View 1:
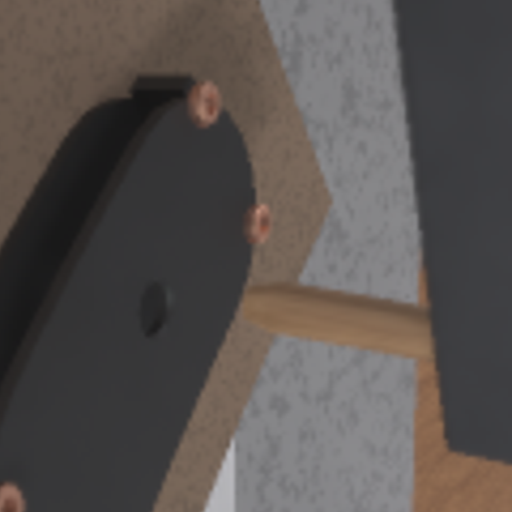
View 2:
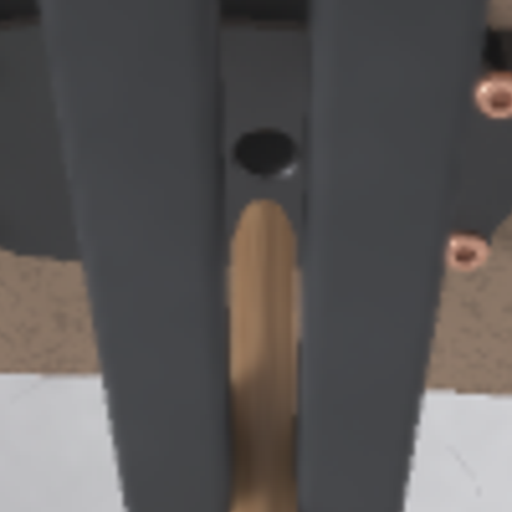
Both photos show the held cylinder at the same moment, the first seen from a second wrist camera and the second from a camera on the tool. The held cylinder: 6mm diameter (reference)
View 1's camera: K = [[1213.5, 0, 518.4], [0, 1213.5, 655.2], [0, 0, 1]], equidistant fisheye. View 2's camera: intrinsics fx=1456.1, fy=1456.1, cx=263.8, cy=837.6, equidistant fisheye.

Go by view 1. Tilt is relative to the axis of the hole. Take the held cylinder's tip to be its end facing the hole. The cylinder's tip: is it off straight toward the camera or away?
Toward, by 7°.
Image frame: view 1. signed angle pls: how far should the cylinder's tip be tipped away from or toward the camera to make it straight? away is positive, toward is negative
+7°
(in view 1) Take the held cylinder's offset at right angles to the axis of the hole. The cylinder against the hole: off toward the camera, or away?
toward the camera
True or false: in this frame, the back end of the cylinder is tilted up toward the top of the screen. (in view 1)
False
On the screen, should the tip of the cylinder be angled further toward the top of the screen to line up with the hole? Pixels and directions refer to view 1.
No
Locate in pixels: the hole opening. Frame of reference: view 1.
(156, 309)
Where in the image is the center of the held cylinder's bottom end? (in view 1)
(249, 302)
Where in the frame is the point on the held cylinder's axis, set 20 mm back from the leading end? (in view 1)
(418, 332)
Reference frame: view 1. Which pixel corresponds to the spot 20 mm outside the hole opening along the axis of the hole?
(306, 321)
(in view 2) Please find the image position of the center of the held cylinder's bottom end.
(264, 213)
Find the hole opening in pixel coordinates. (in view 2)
(265, 155)
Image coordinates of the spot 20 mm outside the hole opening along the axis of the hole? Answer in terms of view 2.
(265, 277)
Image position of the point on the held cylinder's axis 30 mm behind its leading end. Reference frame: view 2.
(264, 461)
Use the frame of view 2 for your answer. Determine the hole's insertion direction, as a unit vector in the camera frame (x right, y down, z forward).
[0.00, -0.91, 0.42]
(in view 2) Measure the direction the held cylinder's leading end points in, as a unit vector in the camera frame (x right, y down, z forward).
[0.00, -0.96, 0.29]
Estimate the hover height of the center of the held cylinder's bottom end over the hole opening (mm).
13.9 mm
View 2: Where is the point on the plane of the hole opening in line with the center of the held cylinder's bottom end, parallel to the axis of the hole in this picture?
(264, 132)
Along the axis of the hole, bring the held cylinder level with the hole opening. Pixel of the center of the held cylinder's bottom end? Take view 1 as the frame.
(145, 294)
